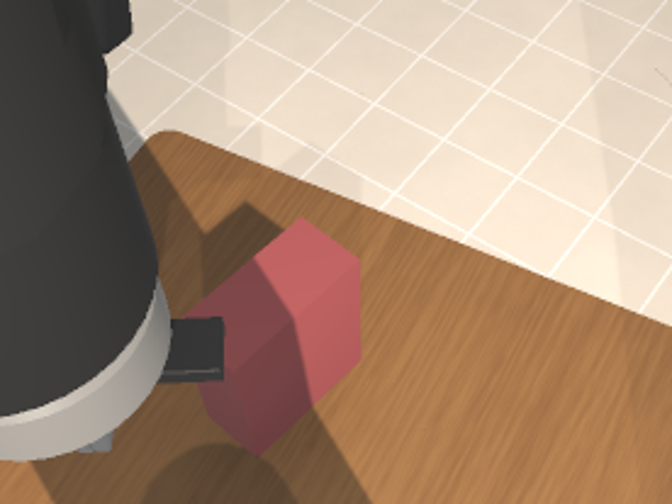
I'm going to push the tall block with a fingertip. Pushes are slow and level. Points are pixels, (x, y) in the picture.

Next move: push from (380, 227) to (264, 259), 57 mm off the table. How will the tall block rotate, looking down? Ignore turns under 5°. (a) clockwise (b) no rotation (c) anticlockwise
c
